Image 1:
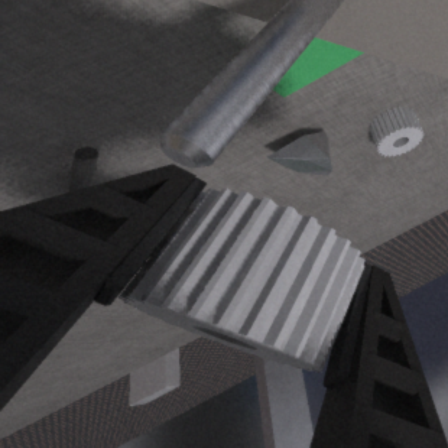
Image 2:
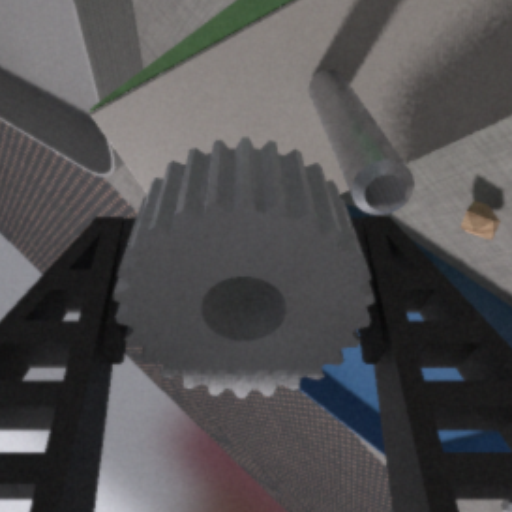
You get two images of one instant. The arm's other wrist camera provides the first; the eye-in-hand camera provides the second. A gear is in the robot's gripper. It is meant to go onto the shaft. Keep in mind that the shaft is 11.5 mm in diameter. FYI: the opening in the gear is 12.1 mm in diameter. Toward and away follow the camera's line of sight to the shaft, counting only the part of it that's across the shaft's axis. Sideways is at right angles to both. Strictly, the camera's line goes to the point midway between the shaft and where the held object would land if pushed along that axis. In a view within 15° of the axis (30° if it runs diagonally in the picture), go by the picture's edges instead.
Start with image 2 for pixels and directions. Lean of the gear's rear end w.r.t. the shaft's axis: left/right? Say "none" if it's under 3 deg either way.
none

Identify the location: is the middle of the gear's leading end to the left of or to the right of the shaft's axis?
left
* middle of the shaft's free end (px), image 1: x=179, y=157
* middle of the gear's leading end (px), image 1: x=283, y=236
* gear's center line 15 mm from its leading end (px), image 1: x=239, y=313
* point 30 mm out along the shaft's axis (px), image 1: x=41, y=313
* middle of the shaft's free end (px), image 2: x=385, y=193
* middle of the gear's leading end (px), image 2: x=243, y=233
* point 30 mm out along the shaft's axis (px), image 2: x=447, y=304
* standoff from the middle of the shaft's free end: 6 mm
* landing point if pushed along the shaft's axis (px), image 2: x=242, y=216
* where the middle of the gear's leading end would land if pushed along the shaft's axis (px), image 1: x=297, y=211

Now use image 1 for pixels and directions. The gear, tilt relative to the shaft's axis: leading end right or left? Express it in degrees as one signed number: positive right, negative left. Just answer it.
0

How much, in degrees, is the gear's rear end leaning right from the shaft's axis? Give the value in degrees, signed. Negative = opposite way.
0
